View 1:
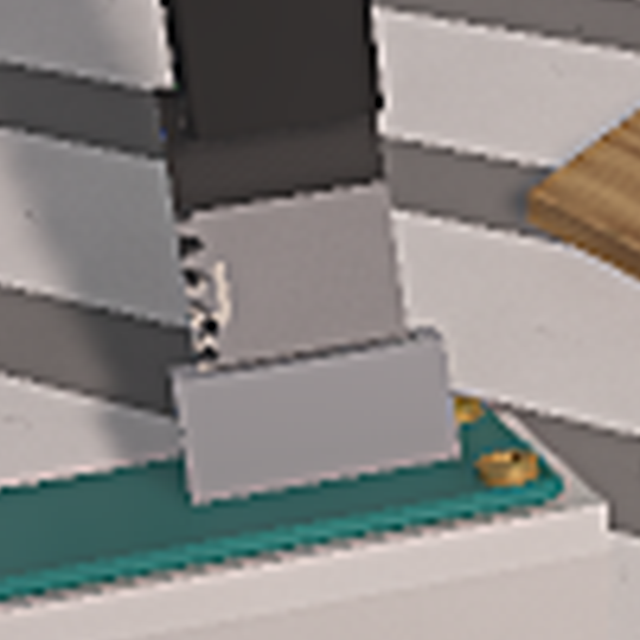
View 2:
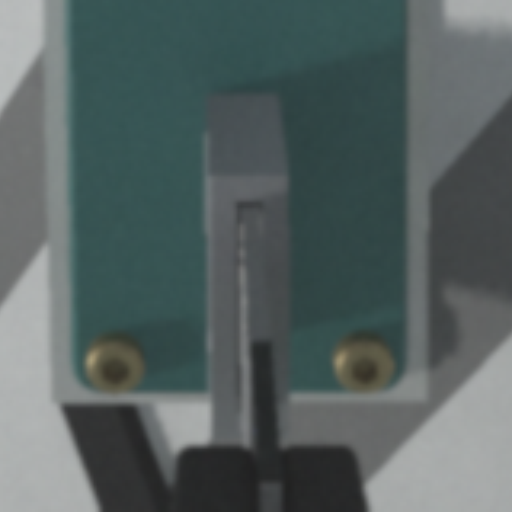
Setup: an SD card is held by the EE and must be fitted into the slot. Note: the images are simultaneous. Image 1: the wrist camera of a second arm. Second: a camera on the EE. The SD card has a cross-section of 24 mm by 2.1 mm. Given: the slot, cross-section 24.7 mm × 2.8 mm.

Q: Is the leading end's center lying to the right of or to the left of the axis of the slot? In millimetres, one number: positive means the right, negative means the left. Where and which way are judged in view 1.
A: -0.2
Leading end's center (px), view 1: [303, 351]
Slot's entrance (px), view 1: [305, 353]
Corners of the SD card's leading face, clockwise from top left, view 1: [198, 368], [406, 332], [409, 335], [199, 371]
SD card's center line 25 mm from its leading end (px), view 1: [270, 133]
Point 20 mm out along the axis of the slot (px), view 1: [279, 178]
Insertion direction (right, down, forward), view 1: [0.14, 0.98, 0.11]
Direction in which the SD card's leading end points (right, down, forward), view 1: [0.15, 0.98, 0.11]
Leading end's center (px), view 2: [249, 308]
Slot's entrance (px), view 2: [249, 308]
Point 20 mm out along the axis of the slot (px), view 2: [261, 480]
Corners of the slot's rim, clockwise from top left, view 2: [235, 201], [261, 201], [263, 413], [237, 413]
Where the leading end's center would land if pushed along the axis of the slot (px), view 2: [249, 306]
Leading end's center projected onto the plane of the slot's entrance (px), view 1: [304, 353]
